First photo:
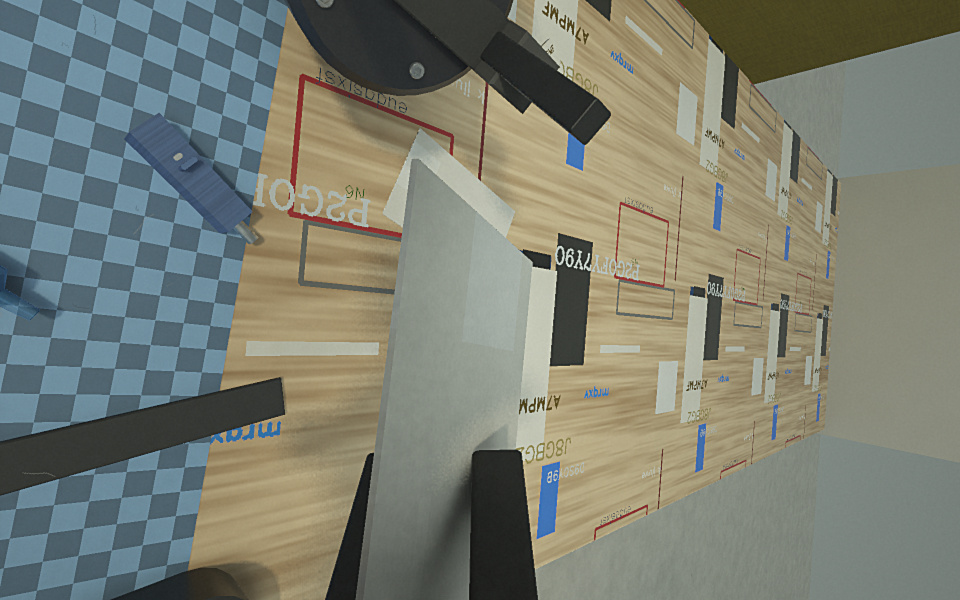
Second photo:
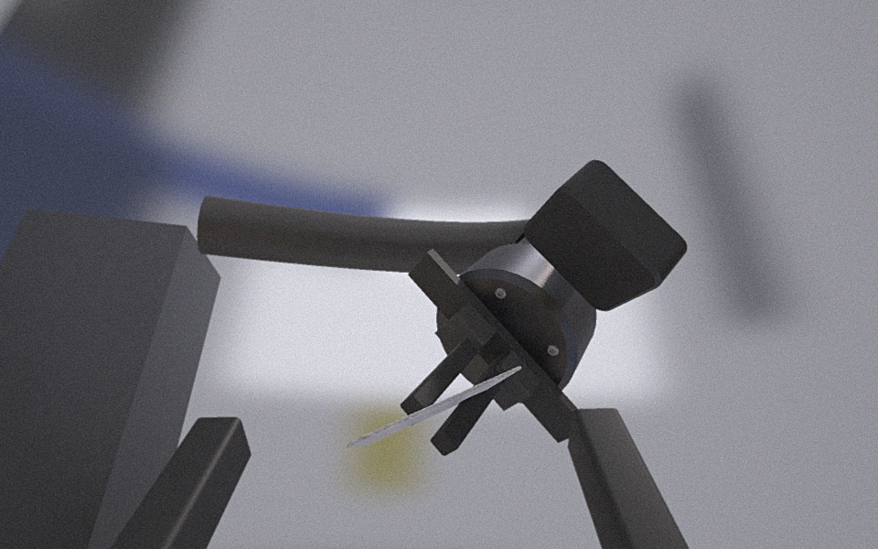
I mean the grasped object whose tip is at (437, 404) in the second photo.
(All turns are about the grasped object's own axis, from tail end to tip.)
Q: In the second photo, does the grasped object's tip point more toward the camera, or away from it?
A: Toward
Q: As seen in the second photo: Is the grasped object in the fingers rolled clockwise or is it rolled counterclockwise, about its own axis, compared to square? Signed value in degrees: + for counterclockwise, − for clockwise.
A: -20
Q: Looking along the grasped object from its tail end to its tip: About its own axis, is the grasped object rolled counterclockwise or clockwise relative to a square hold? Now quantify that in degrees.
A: 20° counterclockwise
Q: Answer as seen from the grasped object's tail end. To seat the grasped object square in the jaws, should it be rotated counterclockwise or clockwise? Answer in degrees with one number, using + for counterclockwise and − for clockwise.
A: -20
